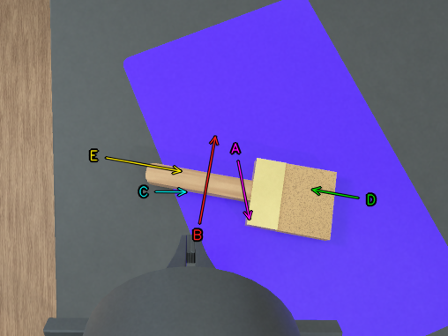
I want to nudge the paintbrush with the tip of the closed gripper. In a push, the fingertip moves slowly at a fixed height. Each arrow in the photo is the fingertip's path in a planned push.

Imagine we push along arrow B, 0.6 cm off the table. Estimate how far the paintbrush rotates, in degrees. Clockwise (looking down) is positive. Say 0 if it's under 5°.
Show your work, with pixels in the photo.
The push goes from [199, 223] to [215, 136].
In the photo, it goes mostly up.
The center of mass is at [259, 193].
The push's line passes left of the center of mass.
Pushing up, left of the center of mass, turns it clockwise.
Answer: 37
